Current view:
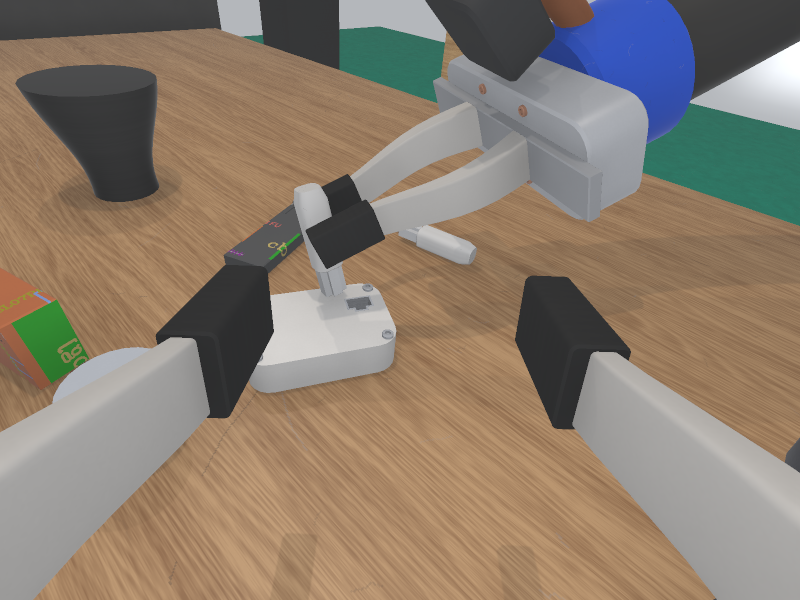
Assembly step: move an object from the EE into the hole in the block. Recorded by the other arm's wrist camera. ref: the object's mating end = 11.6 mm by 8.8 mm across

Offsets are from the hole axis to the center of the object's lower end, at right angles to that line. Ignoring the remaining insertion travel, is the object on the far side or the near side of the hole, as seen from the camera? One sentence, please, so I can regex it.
It is on the far side.

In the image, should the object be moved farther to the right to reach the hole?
Yes

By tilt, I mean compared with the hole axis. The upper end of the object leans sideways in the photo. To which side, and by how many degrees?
Left, 11.8°

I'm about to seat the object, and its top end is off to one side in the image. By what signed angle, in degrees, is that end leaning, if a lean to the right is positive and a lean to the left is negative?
-11.8°

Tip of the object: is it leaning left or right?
Right.

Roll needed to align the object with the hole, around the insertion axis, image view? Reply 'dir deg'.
cw 15.6

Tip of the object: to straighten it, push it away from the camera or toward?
Away

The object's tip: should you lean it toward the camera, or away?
away
